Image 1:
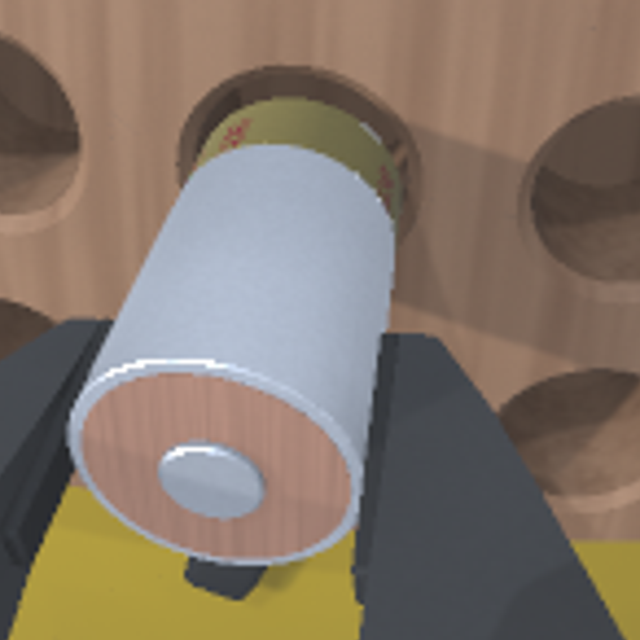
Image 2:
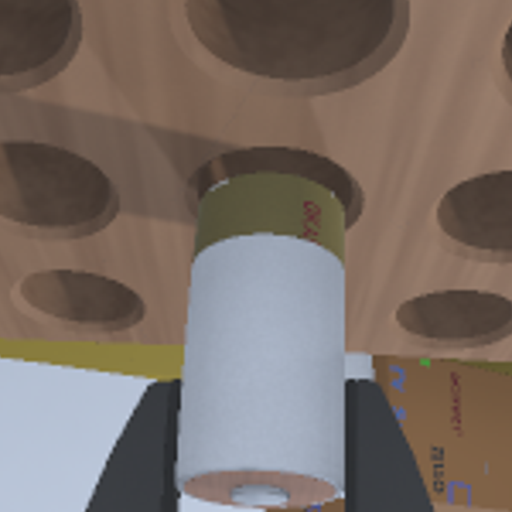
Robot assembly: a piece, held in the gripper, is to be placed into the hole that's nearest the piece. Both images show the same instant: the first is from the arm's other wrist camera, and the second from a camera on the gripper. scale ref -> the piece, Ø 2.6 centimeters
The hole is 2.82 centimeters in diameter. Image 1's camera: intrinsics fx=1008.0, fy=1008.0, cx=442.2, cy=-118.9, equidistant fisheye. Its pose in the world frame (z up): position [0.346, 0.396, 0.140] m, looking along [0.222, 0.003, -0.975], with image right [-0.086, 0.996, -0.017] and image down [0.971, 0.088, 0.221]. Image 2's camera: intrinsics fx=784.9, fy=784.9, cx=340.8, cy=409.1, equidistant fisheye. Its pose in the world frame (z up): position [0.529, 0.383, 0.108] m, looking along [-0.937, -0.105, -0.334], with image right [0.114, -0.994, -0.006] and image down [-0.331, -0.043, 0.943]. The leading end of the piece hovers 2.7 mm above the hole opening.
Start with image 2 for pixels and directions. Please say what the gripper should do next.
It's lined up and straight, so slide it straight in.
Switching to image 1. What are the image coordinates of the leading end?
[298, 189]
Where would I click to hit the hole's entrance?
[298, 179]
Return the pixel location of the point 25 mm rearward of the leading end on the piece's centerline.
[263, 307]
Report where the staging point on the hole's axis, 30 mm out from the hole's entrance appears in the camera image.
[256, 320]
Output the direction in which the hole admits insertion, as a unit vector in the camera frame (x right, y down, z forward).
[0.02, -0.22, 0.98]
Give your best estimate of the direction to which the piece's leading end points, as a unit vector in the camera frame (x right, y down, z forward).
[0.02, -0.22, 0.97]
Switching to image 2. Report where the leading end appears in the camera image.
[271, 214]
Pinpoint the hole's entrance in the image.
[274, 202]
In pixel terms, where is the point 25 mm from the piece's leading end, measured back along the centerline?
[265, 342]
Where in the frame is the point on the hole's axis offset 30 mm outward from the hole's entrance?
[266, 355]
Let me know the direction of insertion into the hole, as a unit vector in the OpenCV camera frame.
[0.01, -0.94, 0.33]
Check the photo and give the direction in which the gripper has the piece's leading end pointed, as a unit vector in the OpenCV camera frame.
[0.00, -0.94, 0.33]
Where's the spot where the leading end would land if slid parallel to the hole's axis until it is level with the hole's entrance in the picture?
[271, 202]
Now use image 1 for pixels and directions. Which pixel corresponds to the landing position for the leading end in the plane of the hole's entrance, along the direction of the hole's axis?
[301, 179]
